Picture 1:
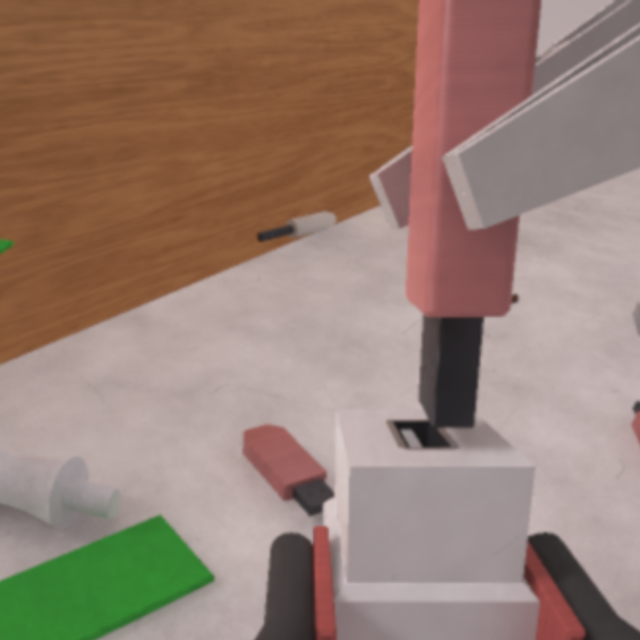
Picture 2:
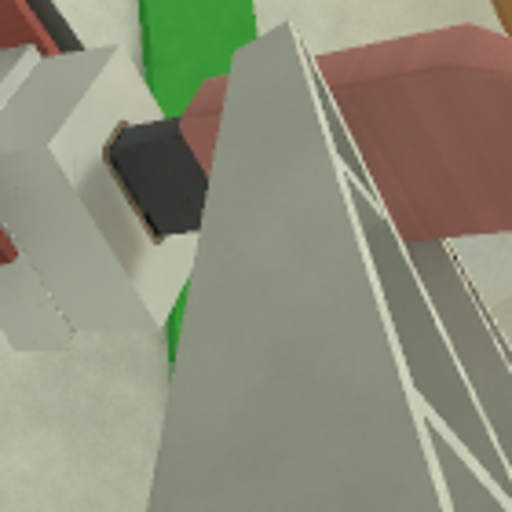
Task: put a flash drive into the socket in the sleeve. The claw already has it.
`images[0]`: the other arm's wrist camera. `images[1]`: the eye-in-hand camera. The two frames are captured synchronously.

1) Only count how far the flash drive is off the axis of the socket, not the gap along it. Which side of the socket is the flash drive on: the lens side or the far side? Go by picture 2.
the lens side
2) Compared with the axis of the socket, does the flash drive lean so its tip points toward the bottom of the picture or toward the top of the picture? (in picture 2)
Down
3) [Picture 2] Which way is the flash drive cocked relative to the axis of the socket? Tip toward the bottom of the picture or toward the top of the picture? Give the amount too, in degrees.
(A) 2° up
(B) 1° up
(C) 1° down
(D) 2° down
D
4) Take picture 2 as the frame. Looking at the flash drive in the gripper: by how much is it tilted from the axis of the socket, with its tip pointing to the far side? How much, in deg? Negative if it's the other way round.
1
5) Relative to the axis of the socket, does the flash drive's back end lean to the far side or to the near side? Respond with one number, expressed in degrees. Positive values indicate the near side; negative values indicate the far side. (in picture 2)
1
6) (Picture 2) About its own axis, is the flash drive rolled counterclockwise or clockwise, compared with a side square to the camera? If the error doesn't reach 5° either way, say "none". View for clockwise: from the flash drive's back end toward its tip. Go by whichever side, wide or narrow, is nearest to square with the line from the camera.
Counterclockwise
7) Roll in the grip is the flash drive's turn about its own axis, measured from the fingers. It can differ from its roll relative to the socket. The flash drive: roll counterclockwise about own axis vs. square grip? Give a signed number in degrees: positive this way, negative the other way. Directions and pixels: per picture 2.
-13
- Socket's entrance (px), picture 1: [419, 433]
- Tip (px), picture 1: [444, 414]
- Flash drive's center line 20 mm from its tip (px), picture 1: [457, 228]
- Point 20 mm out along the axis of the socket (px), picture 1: [429, 256]
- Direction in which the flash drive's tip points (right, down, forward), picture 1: [0.02, 0.94, 0.35]
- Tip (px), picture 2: [143, 181]
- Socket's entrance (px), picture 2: [140, 182]
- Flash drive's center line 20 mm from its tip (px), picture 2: [293, 157]
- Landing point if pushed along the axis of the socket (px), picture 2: [124, 183]
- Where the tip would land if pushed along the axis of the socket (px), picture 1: [442, 437]
